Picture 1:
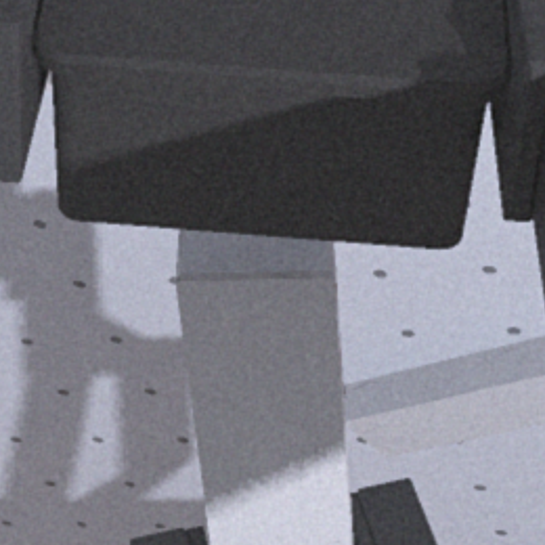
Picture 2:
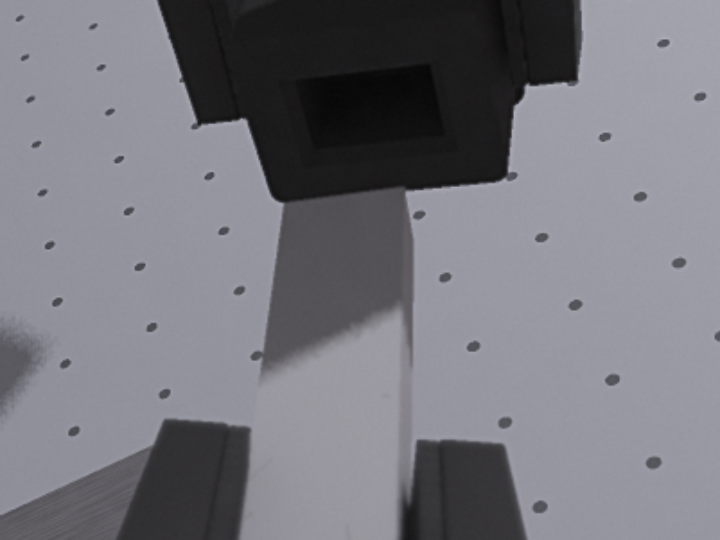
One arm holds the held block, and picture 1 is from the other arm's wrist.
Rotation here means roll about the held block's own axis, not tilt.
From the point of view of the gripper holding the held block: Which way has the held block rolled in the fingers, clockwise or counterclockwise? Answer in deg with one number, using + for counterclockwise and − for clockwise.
14
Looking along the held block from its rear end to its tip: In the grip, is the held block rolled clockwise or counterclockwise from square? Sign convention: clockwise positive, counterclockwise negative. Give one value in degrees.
-14
